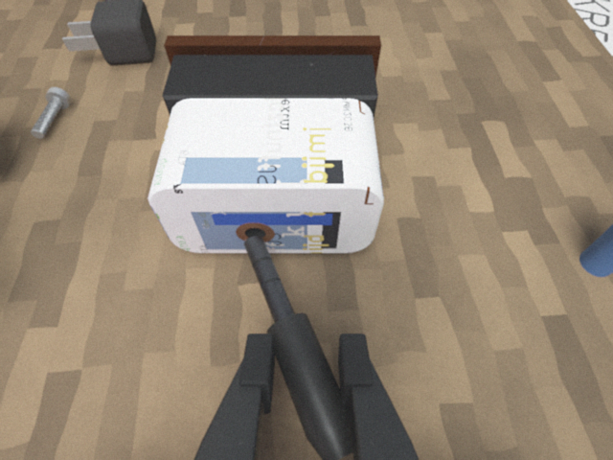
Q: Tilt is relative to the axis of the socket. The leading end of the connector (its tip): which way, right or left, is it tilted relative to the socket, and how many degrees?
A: Left, 23°
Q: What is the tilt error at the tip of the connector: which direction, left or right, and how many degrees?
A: Left, 23°
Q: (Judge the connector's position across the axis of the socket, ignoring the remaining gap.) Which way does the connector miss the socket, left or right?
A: left
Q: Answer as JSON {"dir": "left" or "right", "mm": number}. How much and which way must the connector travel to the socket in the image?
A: {"dir": "right", "mm": 0.7}
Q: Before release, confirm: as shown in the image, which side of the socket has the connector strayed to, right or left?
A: Left
